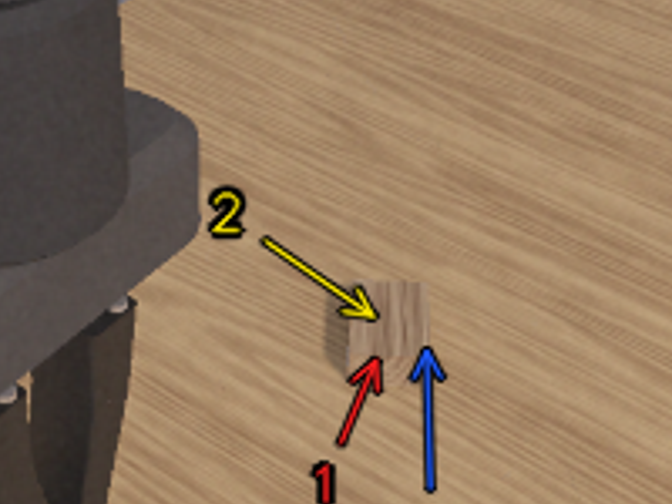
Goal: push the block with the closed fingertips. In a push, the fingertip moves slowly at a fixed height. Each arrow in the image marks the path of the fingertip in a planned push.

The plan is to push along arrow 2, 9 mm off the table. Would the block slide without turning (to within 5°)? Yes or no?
No
